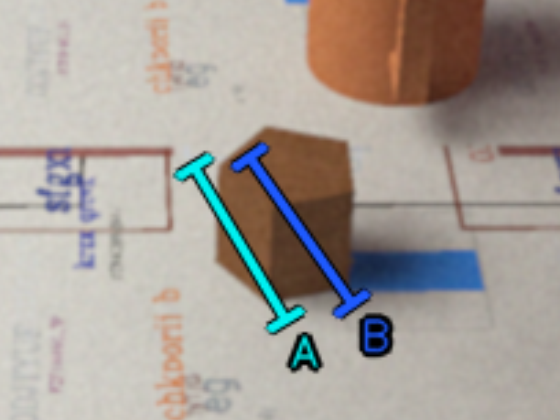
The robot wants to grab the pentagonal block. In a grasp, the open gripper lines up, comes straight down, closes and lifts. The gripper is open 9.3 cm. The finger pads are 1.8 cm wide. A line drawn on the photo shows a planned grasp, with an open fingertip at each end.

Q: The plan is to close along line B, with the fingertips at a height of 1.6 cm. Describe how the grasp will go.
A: It's held firmly, and lifts cleanly.
